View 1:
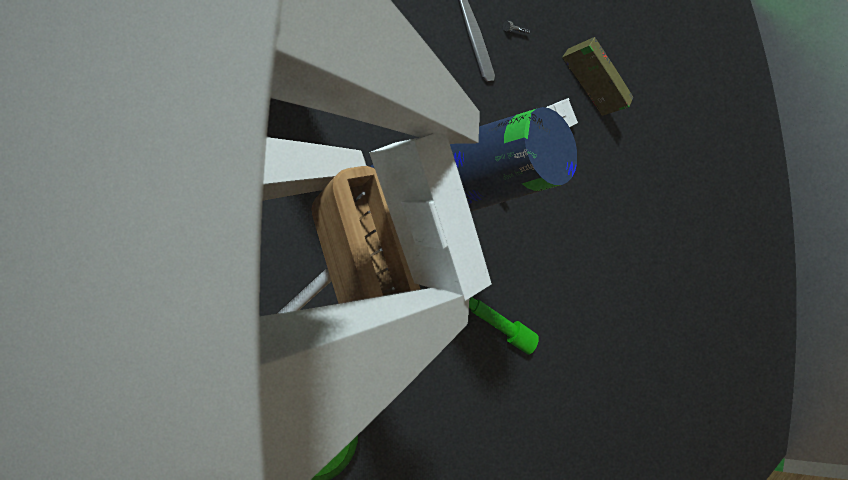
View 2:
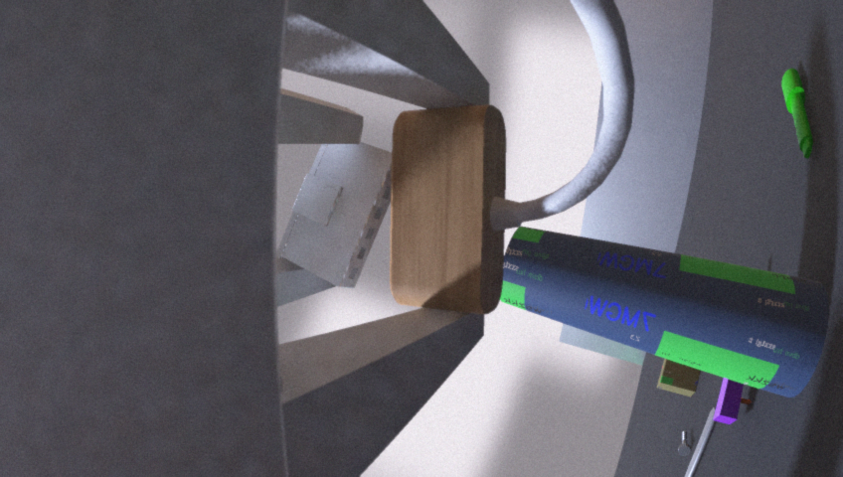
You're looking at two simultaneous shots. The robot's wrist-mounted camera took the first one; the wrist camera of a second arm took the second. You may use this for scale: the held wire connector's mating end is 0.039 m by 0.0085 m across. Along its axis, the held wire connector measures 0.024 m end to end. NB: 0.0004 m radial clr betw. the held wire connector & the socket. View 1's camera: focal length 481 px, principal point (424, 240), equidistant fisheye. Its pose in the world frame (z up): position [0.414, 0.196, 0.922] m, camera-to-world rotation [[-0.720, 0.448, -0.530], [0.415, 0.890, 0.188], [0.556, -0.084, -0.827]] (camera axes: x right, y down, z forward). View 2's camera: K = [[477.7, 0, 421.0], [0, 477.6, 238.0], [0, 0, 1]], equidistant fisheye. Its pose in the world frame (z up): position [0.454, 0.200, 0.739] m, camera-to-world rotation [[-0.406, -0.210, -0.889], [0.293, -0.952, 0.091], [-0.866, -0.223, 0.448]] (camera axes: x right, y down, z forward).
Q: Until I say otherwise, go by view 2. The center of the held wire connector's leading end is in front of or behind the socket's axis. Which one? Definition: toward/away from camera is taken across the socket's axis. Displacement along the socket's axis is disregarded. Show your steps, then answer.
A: View 2: leading end at (374, 223), socket at (407, 211)
View 1: leading end at (404, 214), socket at (380, 238)
Let g be the gap along the axis, d the offset away from view 2's camera, and s the offset downward in view 2
s ≈ 3.3 mm
In view 2 it looks 9.0 mm out along the axis: 0.88 g - 0.47 d + 0.01 s = 9.0
In view 1 it looks 9.4 mm out along the axis: 0.48 g + 0.85 d + 0.23 s = 9.4
Solving: g = 12.0 mm, d = 3.4 mm
Answer: Behind
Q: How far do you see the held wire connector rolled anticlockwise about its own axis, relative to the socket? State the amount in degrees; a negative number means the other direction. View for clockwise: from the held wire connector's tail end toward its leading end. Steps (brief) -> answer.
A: Across its leading end, its midline runs from (347, 288) to (402, 158)
Matched to the socket, that would run from (354, 287) to (395, 155)
So it's rolled about 12° anticlockwise
Answer: 12
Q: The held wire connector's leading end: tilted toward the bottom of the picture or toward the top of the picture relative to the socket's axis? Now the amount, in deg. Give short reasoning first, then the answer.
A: Leading end at (374, 223)
20 mm back along its center line: (319, 199)
If it were straight, that would be at (317, 221)
The difference has a component of 21.8 px toward the top of the picture
At about 3.38 px/mm, that's 21.8 / 3.38 = 6.4 mm
Its tail end leans asin(6.4 / 20) = 19° that way, so its leading end points toward the bottom of the picture
Answer: 19° down
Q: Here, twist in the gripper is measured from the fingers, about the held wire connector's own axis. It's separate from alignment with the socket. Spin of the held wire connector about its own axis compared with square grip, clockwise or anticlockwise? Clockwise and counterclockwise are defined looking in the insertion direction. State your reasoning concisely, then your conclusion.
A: Across its leading end, its midline runs from (347, 288) to (402, 158)
Square in the fingers, that would run from (363, 283) to (387, 155)
So it's rolled about 25° anticlockwise
Answer: Anticlockwise
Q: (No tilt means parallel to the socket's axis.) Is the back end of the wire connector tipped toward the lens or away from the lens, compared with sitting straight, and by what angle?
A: Toward the lens, 2°
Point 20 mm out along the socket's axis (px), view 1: (411, 219)
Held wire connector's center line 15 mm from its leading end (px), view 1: (434, 215)
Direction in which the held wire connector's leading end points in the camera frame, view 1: [-0.54, -0.07, 0.84]
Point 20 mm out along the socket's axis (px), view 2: (343, 210)
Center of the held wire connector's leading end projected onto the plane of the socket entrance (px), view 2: (413, 224)
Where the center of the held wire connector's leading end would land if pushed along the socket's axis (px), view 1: (386, 225)
